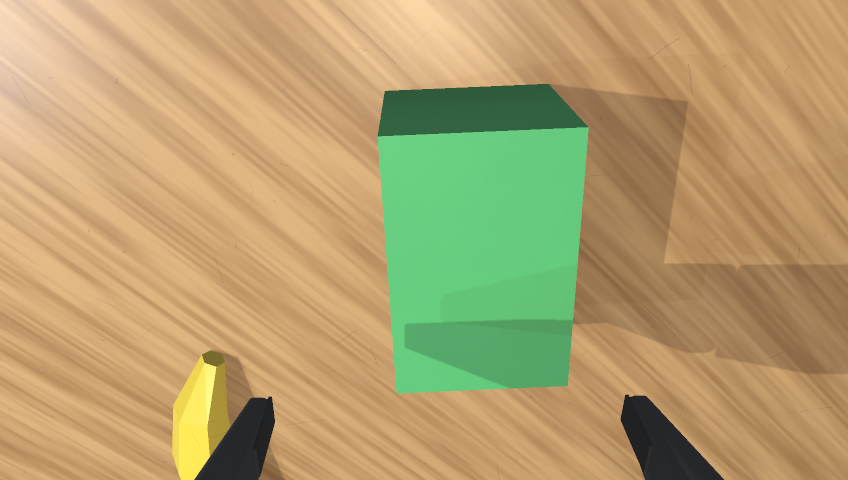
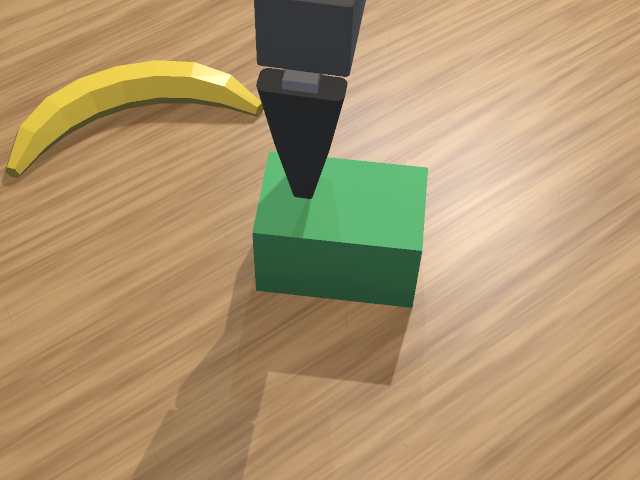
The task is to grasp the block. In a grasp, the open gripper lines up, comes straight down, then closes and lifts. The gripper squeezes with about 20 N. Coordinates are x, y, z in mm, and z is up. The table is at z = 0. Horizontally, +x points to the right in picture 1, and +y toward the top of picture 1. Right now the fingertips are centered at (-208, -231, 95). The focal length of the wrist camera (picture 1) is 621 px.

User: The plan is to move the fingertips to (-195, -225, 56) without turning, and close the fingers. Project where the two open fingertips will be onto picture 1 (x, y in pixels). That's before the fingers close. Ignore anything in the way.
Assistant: (340, 302) and (629, 302)

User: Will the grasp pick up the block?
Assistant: No
